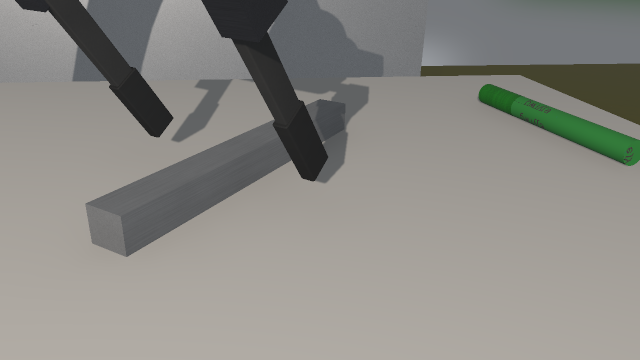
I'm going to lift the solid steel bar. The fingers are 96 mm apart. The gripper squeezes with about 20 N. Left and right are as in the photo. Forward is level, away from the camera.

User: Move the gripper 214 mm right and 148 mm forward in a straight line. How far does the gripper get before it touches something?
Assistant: About 102 mm
